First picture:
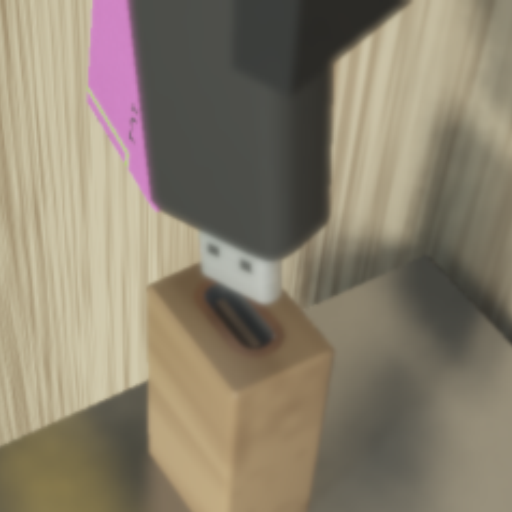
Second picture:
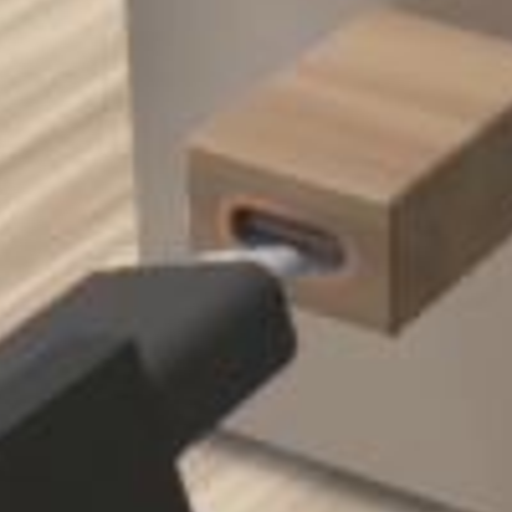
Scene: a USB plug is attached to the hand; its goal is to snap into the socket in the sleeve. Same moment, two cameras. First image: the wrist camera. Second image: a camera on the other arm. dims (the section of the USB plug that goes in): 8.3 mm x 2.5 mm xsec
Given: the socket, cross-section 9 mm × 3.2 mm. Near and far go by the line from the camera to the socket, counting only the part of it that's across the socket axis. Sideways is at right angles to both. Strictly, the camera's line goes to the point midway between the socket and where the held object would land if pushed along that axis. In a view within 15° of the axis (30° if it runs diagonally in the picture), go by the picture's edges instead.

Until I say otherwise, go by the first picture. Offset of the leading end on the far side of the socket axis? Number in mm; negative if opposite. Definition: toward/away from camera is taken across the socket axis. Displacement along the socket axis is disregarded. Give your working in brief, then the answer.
The first picture: leading end at [241, 281], socket at [238, 315]
The second picture: leading end at [253, 266], socket at [287, 239]
Let g be the gap along the axis, d the offset away from the first picture's camera, and s the offset to the right in the first picture
s ≈ 0.0 mm
In the first picture it looks 2.7 mm out along the axis: 0.73 g + 0.68 d = 2.7
In the second picture it looks 0.0 mm across the axis (down is positive): 0.98 d + 0.2 s = 0.0
Solving: g = 3.7 mm, d = 0.0 mm
So: 0.0
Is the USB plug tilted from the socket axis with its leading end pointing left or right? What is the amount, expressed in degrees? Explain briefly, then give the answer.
Leading end at [241, 281]
20 mm back along its center line: [230, 53]
If it were straight, that would be at [257, 55]
The difference has a component of 27.0 px left
At about 14.04 px/mm, that's 27.0 / 14.04 = 1.9 mm
Its tail end leans asin(1.9 / 20) = 5° that way, so its leading end points right
So: 5 deg right
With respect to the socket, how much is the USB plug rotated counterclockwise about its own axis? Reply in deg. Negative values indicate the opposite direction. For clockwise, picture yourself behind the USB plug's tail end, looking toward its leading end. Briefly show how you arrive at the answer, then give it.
Across its leading end, its midline runs from [206, 264] to [277, 300]
Matched to the socket, that would run from [217, 256] to [265, 308]
So it's rolled about 18° counterclockwise
So: 18
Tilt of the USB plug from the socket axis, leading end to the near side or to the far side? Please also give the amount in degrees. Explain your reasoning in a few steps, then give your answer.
If it were straight, the USB plug would be seen about 48° from end-on
It's seen about 50° from end-on
Its tail end leans 50 - 48 = 2° to the far side, so its leading end points to the near side
So: 2 deg to the near side
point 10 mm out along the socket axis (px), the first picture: [245, 219]
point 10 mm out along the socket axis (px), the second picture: [193, 313]
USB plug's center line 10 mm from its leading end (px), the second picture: [166, 335]
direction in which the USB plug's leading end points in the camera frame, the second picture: [0.37, -0.31, 0.88]
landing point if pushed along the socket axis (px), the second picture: [287, 240]
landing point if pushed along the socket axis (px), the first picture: [239, 315]
